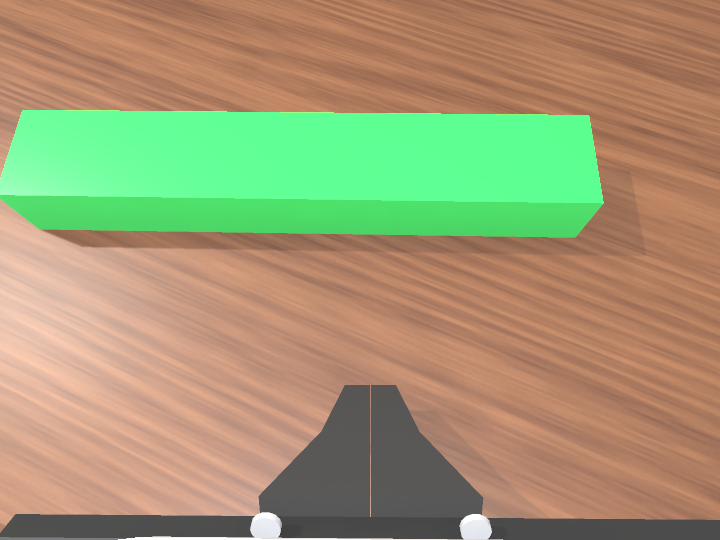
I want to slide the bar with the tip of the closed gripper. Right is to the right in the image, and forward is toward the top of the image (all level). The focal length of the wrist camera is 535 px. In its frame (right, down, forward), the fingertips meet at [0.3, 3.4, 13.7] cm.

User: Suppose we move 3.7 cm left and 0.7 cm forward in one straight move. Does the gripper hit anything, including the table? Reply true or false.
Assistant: false

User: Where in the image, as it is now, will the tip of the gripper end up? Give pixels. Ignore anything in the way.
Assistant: [231, 374]

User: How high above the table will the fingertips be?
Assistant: 0.9 cm
